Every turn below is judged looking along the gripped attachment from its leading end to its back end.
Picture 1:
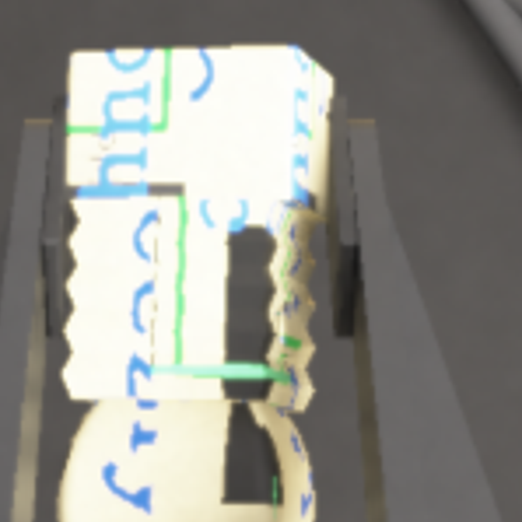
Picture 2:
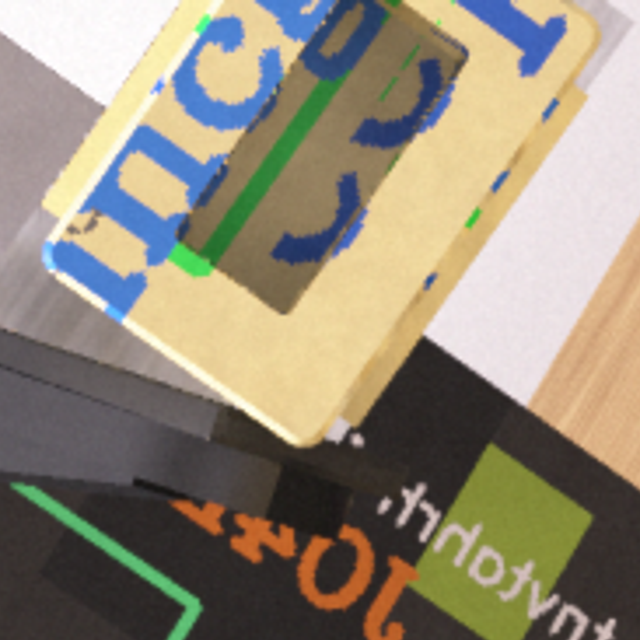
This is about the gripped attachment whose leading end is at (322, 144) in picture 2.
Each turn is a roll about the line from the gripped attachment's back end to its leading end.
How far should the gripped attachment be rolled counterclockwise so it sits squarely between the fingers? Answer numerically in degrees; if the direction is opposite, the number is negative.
16.6
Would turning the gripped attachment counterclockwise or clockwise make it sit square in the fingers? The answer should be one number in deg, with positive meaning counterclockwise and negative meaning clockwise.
16.6
